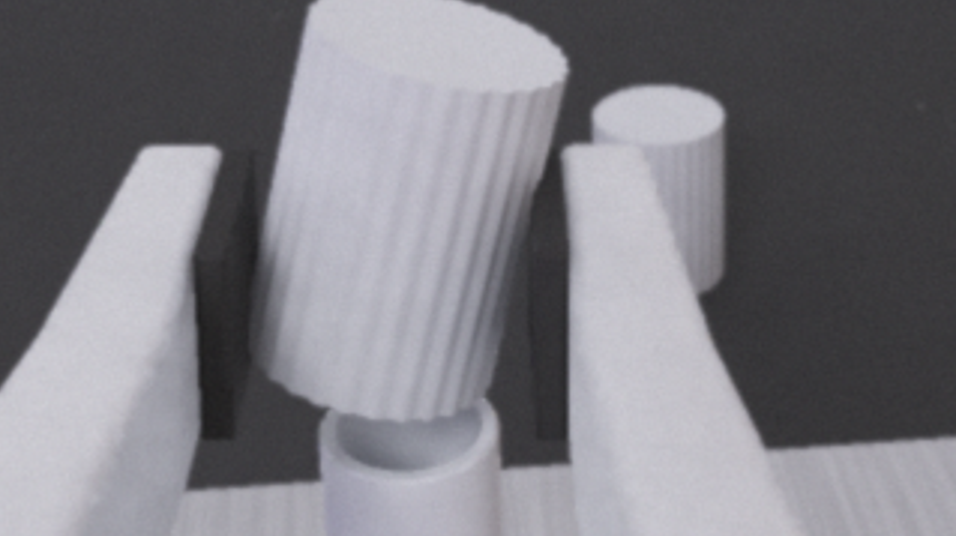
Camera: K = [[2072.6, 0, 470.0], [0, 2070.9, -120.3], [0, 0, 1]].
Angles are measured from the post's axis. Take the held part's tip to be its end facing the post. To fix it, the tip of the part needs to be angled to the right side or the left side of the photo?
It needs to be angled to the right side.
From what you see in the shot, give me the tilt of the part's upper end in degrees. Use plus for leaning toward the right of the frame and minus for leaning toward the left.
15°
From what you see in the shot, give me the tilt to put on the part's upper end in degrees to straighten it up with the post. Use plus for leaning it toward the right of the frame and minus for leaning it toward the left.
-15°
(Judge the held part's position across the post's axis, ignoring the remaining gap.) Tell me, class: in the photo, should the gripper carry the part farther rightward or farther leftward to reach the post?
It should carry it farther rightward.
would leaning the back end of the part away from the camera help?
no
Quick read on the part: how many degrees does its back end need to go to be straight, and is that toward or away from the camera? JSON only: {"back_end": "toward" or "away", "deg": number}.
{"back_end": "toward", "deg": 4}
